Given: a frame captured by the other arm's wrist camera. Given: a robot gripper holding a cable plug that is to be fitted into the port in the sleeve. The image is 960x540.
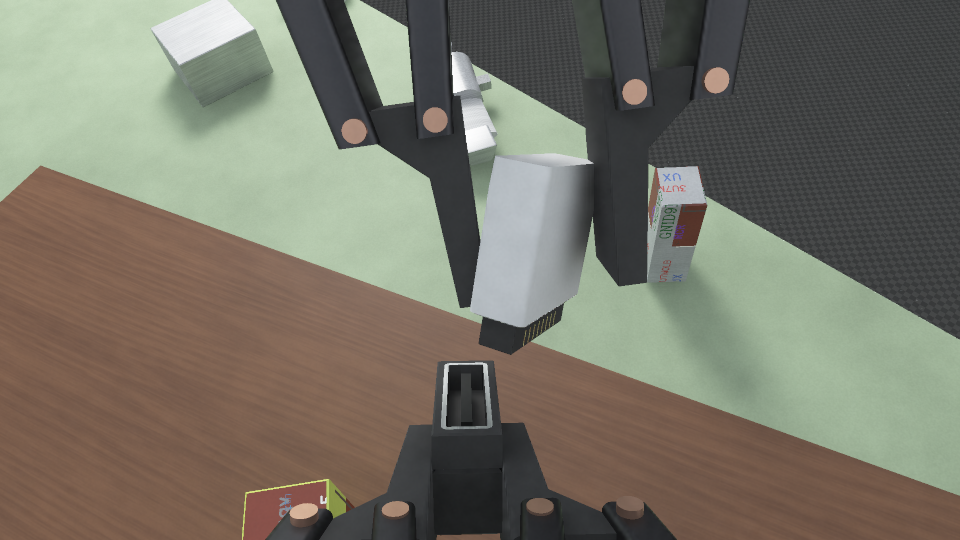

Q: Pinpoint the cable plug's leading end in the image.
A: x=522, y=332
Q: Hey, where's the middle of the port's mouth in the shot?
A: x=466, y=392
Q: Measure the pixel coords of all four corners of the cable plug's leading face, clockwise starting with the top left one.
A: x=478, y=344, x=531, y=312, x=560, y=321, x=511, y=355
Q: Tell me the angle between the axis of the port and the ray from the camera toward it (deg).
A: 63 degrees
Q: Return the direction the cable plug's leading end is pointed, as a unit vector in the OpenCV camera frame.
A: [-0.15, 0.95, 0.26]
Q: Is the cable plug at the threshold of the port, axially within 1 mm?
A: No
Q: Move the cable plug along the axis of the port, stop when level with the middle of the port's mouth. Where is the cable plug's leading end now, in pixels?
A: x=521, y=381
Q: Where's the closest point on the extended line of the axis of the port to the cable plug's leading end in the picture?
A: x=465, y=341
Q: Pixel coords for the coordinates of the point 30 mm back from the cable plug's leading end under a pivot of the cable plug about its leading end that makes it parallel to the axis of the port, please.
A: x=524, y=198
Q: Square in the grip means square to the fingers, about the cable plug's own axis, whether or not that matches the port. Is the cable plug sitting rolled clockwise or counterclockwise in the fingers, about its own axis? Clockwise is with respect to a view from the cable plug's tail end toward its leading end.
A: Clockwise
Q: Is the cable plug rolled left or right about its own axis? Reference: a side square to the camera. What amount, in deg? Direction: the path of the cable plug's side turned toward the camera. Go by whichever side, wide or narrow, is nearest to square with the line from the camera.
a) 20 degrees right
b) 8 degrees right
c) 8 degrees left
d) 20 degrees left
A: d
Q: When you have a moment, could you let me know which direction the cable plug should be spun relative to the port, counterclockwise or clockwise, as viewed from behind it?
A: Counterclockwise
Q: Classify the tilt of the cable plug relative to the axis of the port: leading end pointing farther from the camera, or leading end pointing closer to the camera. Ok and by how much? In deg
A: Closer, 1 degree
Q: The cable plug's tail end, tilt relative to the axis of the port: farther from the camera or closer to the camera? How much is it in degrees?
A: Farther, 1 degree
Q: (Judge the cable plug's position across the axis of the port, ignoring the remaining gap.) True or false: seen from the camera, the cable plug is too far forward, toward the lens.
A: False
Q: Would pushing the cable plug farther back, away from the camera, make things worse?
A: Yes
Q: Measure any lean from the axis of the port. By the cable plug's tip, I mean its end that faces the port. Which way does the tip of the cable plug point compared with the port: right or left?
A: Left
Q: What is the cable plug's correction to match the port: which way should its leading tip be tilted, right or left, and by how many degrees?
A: Right, 9 degrees
